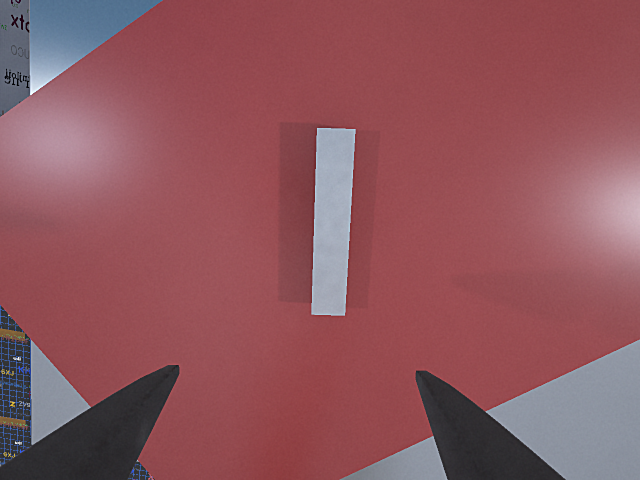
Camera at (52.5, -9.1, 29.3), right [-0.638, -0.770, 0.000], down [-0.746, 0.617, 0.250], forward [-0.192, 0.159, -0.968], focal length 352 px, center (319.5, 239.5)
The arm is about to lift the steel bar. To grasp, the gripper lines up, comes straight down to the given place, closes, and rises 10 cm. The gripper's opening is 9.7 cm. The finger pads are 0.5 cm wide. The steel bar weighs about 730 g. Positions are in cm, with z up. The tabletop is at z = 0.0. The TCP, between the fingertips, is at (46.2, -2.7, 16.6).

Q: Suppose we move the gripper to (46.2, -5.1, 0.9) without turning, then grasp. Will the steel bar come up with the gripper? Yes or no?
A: Yes

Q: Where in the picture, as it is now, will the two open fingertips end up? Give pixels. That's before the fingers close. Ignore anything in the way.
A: (273, 239) and (389, 242)

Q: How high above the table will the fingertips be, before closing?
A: 0.9 cm

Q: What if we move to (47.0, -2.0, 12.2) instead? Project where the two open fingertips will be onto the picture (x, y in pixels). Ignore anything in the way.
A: (190, 316) and (373, 321)

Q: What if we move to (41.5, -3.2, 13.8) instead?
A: (274, 393) and (463, 397)
